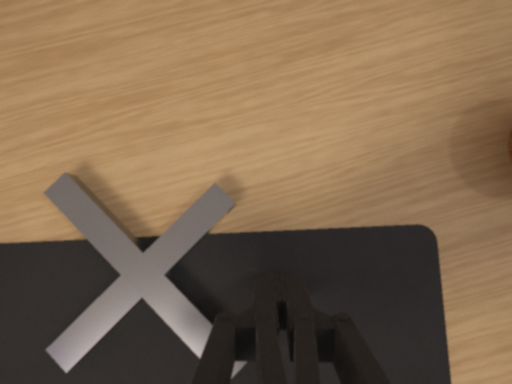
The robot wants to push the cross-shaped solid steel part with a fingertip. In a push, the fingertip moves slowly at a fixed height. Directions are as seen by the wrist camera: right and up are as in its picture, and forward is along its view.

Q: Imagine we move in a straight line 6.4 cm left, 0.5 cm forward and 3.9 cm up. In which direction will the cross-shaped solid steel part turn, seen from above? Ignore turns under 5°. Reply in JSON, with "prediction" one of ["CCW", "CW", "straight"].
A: {"prediction": "CCW"}

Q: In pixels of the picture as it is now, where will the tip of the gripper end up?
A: (150, 207)

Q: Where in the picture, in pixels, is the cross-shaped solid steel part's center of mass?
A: (146, 273)

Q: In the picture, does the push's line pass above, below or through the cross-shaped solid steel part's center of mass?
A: Above it
